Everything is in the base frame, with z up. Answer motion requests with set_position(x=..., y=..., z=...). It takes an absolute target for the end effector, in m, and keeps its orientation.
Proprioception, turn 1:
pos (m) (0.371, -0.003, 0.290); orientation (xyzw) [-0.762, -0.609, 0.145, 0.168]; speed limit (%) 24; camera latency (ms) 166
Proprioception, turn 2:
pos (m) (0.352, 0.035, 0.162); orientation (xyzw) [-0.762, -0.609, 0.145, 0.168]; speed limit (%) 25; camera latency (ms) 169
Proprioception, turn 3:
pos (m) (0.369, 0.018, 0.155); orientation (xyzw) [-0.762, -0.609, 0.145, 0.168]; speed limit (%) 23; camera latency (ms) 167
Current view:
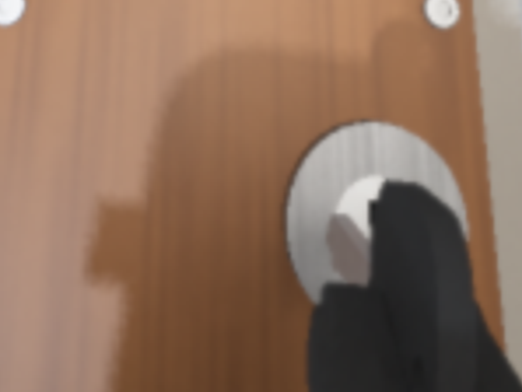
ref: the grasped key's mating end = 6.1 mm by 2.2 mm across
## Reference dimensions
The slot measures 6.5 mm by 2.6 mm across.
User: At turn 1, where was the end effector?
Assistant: (0.371, -0.003, 0.290)

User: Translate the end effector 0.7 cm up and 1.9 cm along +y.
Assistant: set_position(x=0.369, y=0.037, z=0.162)
